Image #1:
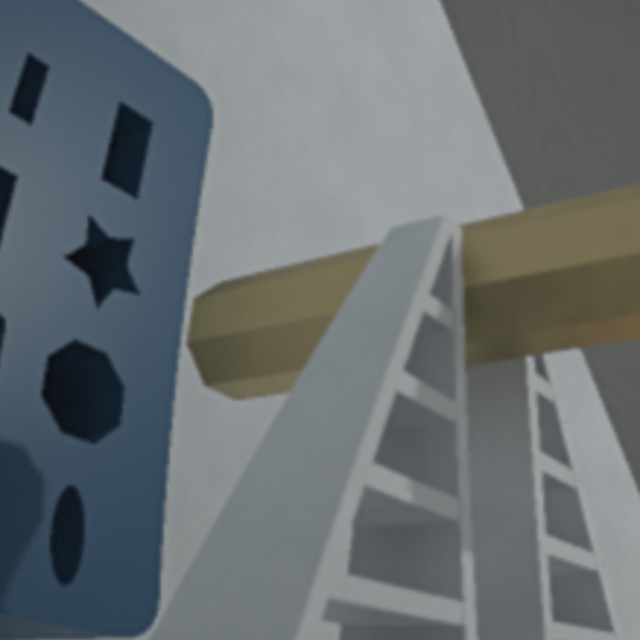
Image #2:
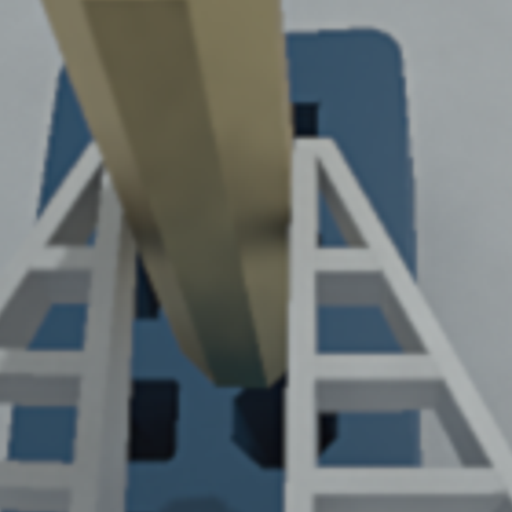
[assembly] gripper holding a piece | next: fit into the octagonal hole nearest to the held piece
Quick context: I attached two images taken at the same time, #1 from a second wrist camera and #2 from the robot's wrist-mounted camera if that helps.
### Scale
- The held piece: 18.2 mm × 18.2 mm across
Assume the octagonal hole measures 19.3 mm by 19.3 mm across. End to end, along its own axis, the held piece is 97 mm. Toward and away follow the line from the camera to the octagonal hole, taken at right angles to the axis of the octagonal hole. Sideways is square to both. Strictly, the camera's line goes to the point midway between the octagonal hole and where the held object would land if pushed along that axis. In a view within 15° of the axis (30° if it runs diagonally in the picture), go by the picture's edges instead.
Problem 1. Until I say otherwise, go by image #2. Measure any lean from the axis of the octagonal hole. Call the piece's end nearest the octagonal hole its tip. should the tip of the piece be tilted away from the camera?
no
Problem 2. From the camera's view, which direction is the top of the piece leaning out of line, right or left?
Right
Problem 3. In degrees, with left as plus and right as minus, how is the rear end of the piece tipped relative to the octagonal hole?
-3.4°
